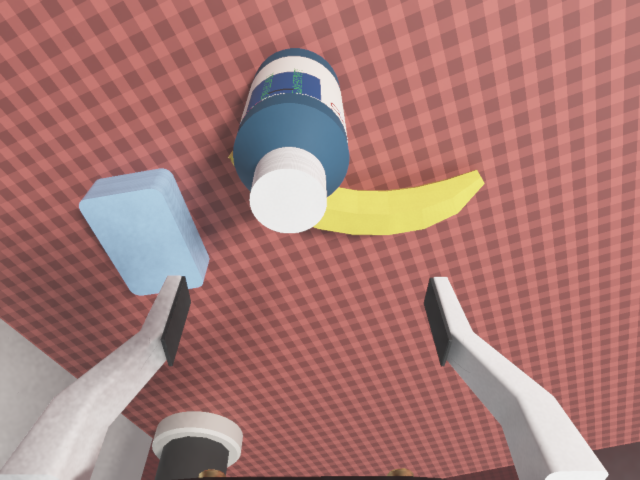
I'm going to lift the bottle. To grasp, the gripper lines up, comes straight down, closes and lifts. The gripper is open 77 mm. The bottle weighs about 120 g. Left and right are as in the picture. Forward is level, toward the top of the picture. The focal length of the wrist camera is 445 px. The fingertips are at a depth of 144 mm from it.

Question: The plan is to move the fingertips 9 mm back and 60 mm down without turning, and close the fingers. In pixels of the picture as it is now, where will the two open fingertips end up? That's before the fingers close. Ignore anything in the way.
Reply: [220, 208] and [395, 210]

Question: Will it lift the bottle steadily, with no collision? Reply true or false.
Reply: false
